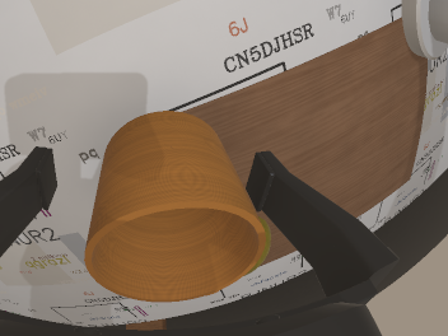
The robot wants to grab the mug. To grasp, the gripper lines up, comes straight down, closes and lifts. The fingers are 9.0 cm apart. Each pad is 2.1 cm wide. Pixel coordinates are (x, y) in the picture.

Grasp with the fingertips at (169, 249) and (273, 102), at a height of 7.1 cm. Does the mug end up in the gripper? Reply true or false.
true
